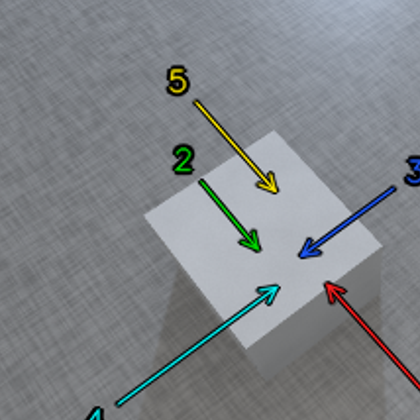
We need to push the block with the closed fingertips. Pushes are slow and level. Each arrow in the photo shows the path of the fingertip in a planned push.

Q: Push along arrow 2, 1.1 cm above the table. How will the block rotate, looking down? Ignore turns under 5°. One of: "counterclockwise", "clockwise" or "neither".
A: neither
